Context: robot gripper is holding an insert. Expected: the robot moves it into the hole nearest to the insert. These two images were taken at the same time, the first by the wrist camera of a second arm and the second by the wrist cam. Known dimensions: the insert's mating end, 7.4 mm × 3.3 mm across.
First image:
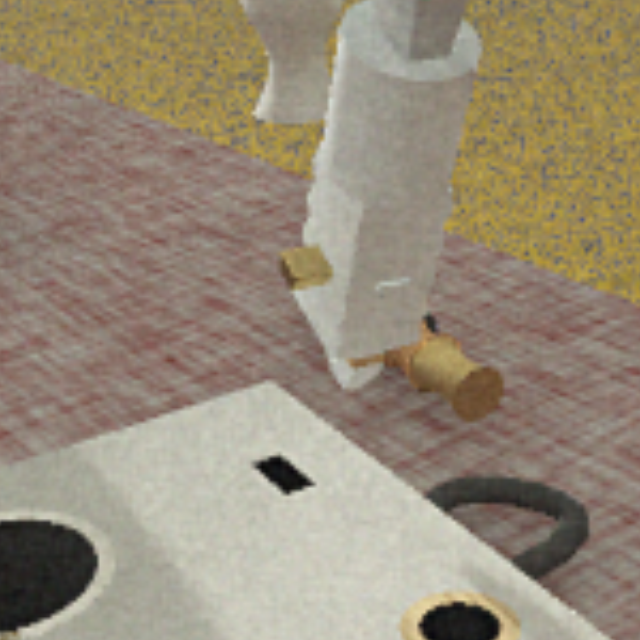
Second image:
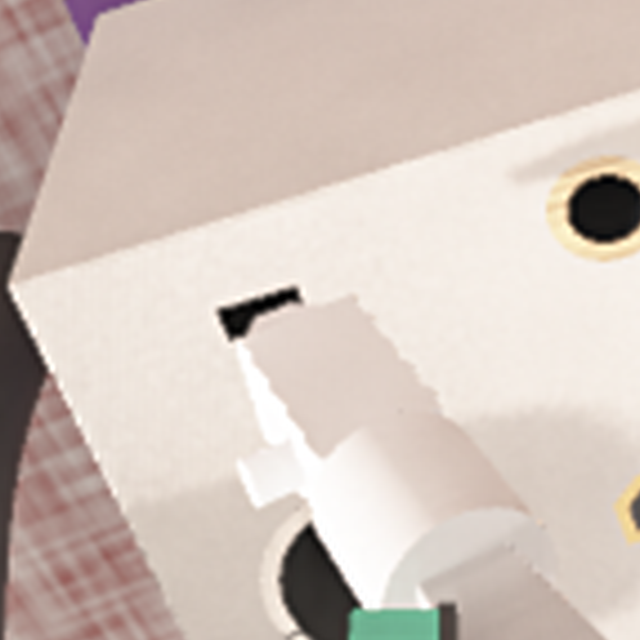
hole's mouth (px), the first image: (282, 474)
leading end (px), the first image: (344, 379)
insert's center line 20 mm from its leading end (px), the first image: (374, 224)
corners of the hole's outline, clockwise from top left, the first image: (250, 464), (280, 453), (316, 484), (285, 495)
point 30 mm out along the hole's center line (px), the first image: (259, 201)
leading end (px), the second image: (275, 318)
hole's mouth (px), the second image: (262, 313)
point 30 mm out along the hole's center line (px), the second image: (240, 543)
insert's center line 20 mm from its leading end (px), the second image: (361, 438)
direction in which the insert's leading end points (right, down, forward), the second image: [-0.35, -0.25, 0.90]
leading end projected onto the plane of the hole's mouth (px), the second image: (281, 247)
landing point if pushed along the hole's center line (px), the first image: (349, 473)

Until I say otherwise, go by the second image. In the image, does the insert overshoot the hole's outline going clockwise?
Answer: Yes.

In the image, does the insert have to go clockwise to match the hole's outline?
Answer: No.

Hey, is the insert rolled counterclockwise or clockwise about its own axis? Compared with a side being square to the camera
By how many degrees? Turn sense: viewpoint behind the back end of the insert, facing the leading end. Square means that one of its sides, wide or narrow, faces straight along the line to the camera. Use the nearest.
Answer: 16.3° clockwise

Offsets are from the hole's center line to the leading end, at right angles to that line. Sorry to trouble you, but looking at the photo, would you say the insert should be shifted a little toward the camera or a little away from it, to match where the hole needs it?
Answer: away

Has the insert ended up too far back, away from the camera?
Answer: No

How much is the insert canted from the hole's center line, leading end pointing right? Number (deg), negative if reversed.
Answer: -19.7

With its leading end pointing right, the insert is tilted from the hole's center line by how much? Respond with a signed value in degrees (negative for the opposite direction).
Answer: -19.7

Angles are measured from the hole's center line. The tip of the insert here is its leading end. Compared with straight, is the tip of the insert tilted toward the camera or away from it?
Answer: The tip is tilted 8.7° away from the camera.

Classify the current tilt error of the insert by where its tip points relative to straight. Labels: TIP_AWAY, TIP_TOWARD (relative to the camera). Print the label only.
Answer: TIP_AWAY

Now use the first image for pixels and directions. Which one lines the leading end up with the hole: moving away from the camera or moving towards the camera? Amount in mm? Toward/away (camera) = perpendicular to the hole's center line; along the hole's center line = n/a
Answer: 0.7 mm away

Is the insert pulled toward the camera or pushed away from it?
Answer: pulled

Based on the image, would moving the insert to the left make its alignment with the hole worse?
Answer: No

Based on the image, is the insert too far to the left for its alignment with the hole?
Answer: No
